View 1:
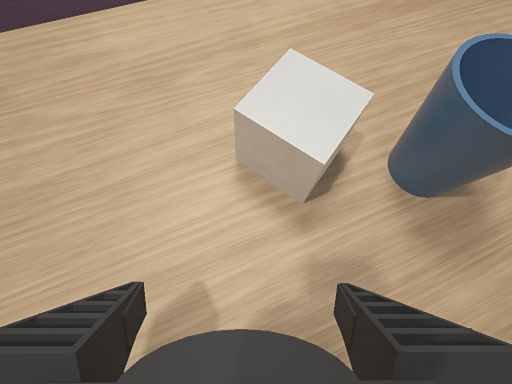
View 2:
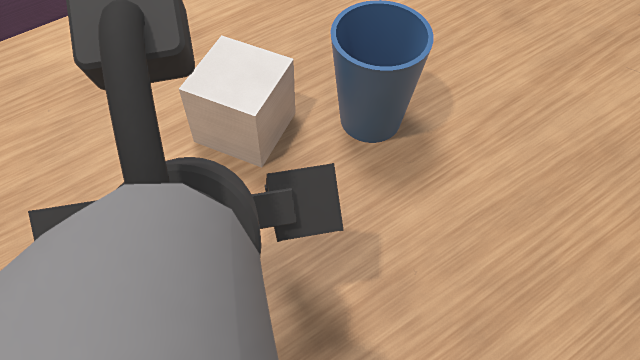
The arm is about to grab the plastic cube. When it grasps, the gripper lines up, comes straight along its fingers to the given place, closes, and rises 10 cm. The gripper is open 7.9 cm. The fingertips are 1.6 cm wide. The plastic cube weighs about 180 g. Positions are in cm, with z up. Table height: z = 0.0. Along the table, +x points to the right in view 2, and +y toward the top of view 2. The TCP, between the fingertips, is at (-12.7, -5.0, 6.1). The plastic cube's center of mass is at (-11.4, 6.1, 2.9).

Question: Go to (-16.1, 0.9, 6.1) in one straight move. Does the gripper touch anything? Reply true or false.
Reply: false
